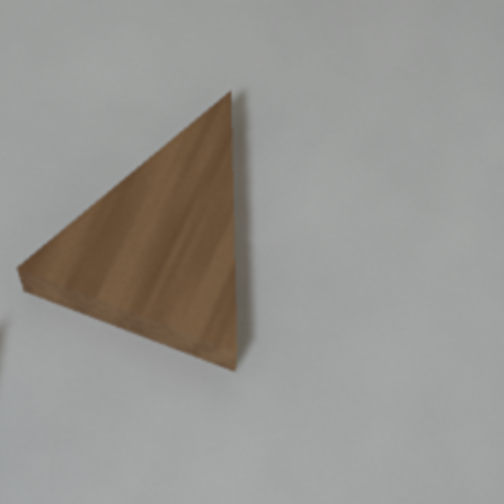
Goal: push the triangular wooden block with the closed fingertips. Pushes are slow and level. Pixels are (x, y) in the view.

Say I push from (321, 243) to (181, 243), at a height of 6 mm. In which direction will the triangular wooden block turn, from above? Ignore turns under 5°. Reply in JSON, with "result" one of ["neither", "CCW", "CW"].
{"result": "neither"}
